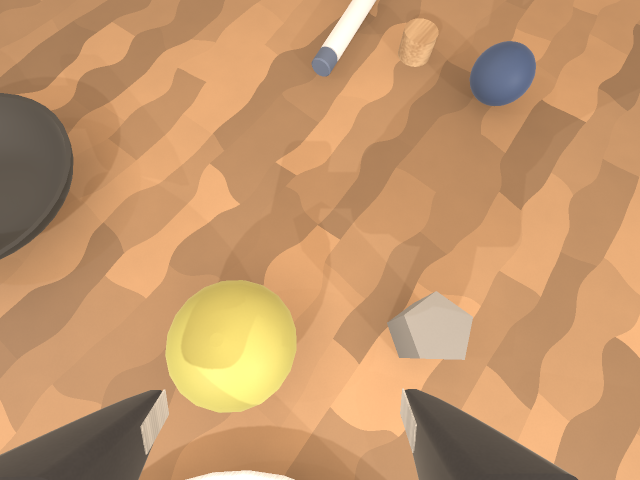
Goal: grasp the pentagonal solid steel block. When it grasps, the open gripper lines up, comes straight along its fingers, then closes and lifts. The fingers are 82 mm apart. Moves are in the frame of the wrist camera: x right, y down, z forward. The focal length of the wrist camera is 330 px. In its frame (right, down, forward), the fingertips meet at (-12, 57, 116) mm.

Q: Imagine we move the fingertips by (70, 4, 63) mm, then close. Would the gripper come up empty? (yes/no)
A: no

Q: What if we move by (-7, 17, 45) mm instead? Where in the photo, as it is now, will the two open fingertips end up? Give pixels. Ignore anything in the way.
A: (195, 391) and (363, 391)

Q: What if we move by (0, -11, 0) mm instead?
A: (167, 370) and (401, 369)

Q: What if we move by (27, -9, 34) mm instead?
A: (261, 346) and (442, 346)

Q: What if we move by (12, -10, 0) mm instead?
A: (200, 374) and (433, 373)

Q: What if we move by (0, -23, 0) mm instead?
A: (167, 334) and (401, 334)

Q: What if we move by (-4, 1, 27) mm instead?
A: (188, 372) and (377, 372)

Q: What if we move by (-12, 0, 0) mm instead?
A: (134, 401) and (368, 401)
